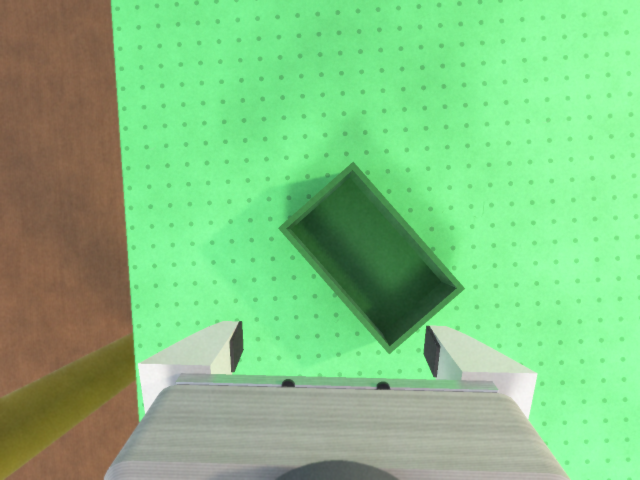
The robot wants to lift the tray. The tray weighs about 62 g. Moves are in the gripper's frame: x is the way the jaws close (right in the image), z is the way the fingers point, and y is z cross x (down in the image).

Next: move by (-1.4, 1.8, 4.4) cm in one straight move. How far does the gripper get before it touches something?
All the way

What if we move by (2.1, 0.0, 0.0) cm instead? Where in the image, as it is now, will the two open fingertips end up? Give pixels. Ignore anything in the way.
(285, 336) and (467, 340)

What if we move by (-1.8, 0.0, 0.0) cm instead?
(207, 334) and (387, 338)

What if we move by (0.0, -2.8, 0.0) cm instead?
(240, 282) and (429, 286)

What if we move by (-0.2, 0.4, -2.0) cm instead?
(228, 367) and (429, 372)
